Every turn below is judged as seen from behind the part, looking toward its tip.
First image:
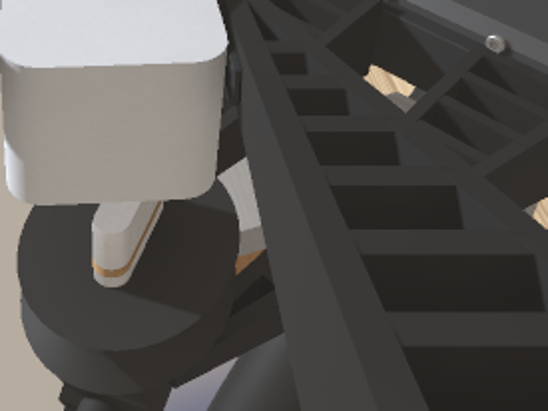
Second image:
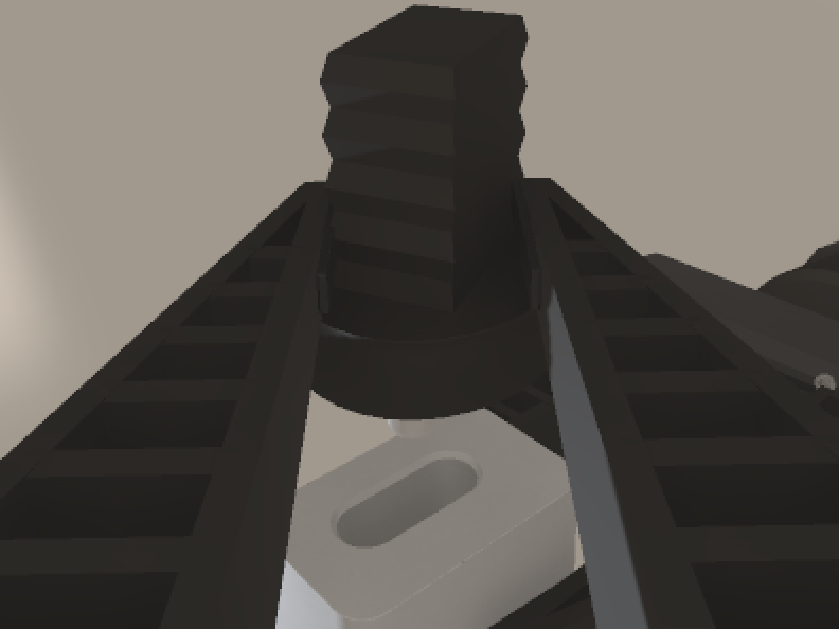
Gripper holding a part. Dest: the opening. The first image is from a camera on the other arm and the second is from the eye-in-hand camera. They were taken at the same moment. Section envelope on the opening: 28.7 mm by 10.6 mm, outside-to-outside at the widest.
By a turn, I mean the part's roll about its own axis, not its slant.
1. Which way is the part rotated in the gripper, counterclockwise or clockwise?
Clockwise
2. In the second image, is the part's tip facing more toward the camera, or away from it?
Away
